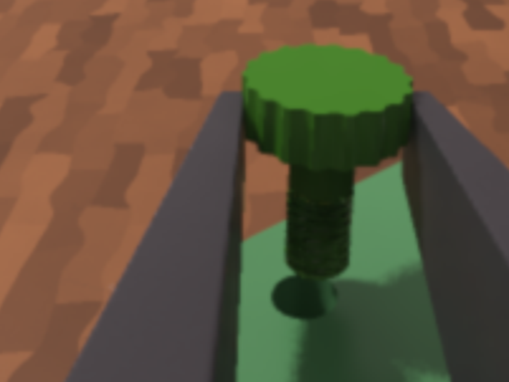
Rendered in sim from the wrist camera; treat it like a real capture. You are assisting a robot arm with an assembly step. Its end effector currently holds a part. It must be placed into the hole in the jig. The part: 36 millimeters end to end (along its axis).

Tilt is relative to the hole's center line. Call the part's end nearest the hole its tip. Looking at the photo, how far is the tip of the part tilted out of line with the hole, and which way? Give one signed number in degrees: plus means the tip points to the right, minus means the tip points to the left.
-4.3°

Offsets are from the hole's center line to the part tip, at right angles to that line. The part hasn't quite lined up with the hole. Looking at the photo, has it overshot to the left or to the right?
It has overshot to the right.
